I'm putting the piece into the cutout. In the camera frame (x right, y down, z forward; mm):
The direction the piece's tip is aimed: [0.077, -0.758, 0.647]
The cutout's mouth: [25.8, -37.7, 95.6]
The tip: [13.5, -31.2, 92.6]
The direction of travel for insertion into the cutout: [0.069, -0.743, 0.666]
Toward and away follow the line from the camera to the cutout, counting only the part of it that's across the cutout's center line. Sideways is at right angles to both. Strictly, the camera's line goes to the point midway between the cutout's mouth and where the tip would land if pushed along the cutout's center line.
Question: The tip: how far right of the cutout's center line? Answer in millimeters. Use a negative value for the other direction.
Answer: -12
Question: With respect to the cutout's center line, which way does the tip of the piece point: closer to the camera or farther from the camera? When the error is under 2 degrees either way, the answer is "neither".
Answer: neither
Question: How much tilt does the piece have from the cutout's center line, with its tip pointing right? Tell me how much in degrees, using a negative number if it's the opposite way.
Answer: 1
